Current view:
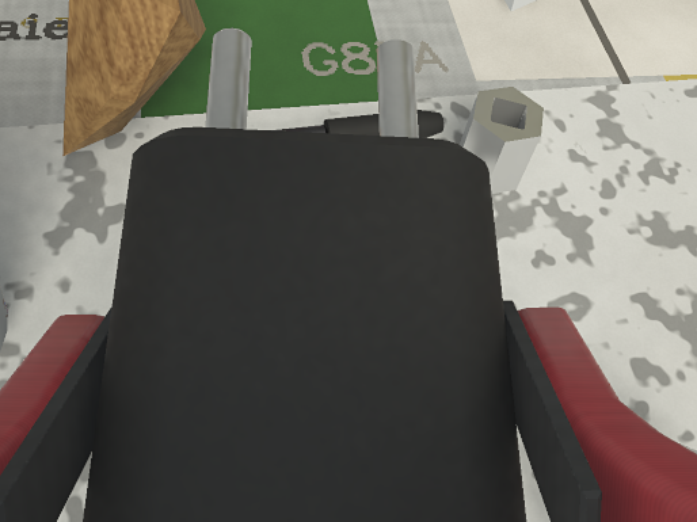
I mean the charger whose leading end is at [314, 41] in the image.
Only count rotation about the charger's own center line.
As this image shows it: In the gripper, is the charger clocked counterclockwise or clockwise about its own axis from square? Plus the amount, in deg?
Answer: clockwise, 8 degrees

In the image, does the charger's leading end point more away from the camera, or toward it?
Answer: away
